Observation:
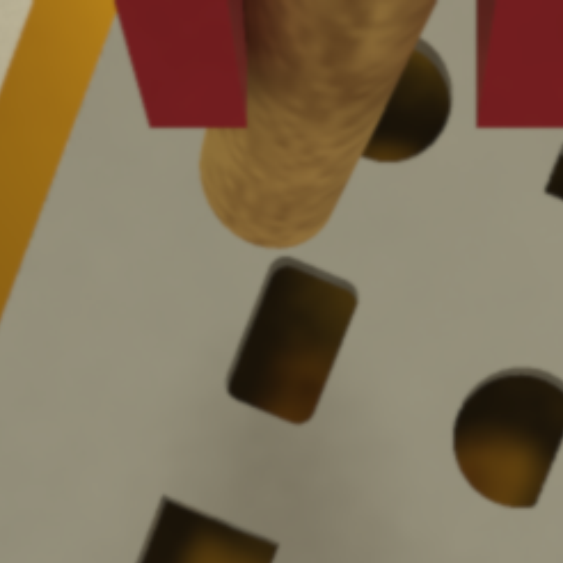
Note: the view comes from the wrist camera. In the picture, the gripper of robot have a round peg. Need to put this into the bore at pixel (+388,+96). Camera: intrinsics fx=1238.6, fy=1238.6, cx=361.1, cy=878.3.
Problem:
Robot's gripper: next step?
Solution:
Swing the round peg's rear end 14° to the left, pivoting on its leading end. Shift the round peg 0.012 m to the right and 0.016 m further from the camera. Then slide it straight in.
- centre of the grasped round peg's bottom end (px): (270, 174)
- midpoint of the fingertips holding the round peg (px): (361, 42)
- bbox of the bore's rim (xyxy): [324, 28, 452, 162]
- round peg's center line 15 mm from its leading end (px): (299, 93)
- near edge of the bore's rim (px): (391, 162)
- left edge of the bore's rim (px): (324, 99)
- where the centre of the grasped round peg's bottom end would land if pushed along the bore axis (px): (281, 252)
